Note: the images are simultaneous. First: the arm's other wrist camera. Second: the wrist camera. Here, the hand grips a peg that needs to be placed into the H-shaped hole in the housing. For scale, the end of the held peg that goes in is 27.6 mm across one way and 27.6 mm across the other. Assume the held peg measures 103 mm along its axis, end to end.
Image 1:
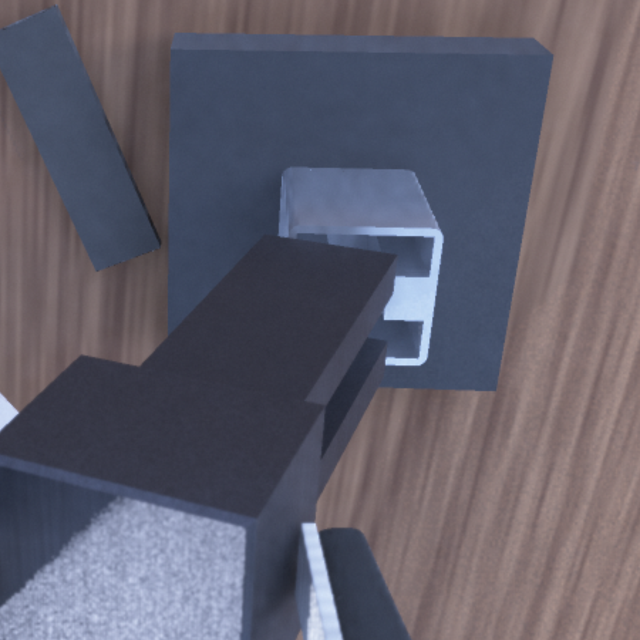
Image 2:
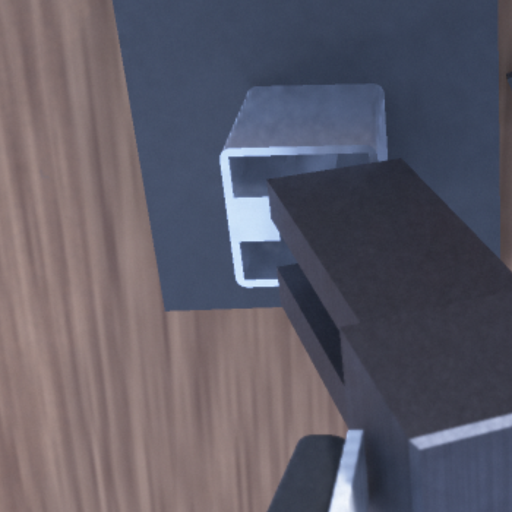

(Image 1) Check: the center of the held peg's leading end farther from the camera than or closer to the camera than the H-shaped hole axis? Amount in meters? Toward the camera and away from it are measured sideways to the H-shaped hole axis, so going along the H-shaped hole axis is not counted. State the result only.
0.0025 m closer
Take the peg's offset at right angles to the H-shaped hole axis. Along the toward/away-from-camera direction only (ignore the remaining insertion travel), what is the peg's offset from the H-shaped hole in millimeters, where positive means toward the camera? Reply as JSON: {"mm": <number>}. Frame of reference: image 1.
{"mm": 2.5}
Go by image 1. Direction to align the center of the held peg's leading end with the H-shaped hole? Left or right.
Right
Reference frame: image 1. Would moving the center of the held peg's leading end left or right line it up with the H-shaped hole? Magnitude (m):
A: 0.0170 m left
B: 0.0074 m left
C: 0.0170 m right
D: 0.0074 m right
D
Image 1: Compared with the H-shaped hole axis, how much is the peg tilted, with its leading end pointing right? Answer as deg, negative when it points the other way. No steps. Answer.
19
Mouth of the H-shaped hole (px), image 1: [359, 297]
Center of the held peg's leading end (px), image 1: [324, 306]
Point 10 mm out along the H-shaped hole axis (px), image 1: [364, 317]
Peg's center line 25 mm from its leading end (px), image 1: [288, 357]
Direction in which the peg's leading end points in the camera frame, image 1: [0.41, -0.45, 0.80]
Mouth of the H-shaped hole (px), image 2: [304, 218]
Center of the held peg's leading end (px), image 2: [340, 231]
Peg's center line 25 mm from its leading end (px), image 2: [377, 282]
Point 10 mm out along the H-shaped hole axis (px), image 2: [300, 238]
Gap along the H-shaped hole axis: 0.0061 m
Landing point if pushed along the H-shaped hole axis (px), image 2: [342, 219]
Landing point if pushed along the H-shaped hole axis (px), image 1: [322, 294]
